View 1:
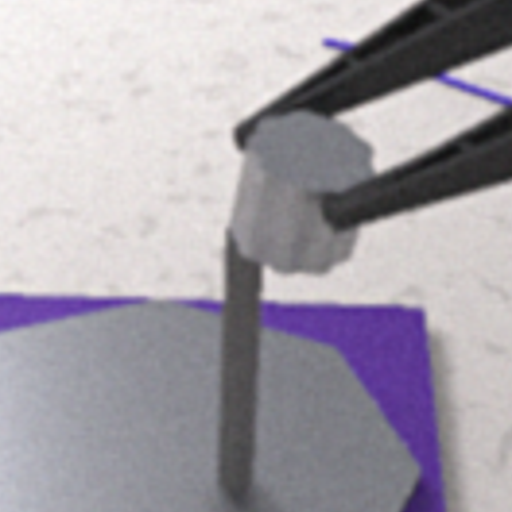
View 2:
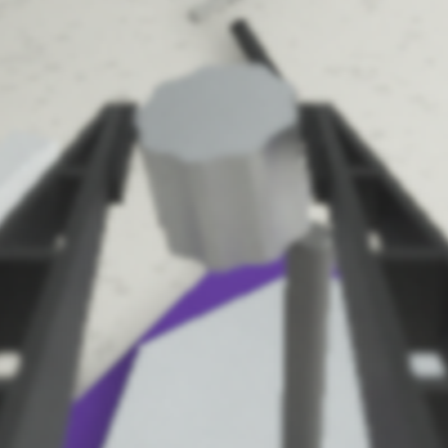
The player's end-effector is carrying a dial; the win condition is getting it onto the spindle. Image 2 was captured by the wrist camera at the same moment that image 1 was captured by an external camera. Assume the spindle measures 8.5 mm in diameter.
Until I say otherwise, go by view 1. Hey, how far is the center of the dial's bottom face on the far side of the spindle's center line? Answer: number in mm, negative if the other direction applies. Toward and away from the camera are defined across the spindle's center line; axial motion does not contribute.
-8.8
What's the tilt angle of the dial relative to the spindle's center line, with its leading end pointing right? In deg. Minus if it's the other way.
-8
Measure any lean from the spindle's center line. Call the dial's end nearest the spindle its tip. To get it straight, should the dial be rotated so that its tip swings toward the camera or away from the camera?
Toward the camera
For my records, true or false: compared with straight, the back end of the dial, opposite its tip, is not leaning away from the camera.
True
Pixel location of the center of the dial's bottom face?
(291, 236)
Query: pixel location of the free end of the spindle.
(245, 230)
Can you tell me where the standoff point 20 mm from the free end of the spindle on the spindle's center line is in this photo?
(248, 150)
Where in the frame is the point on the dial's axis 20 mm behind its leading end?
(310, 159)
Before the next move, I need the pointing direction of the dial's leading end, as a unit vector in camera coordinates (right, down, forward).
[-0.13, 0.75, 0.65]
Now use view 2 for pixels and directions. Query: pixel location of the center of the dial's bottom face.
(235, 216)
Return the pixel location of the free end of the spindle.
(309, 232)
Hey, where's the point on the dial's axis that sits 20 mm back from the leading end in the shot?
(217, 118)
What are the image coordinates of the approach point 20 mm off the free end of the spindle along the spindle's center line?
(313, 132)
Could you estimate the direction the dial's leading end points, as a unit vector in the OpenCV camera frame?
[0.15, 0.82, 0.55]
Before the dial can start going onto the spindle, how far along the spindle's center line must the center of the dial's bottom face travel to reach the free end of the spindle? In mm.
5.5 mm
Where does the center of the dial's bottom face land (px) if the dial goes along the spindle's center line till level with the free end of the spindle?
(235, 243)
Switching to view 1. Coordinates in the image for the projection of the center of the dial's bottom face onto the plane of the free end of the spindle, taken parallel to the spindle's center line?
(290, 258)
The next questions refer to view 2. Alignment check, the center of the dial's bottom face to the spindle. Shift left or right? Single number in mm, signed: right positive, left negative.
12.5
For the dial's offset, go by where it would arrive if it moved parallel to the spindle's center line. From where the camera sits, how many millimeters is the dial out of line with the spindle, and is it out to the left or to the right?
12.5 mm, to the left
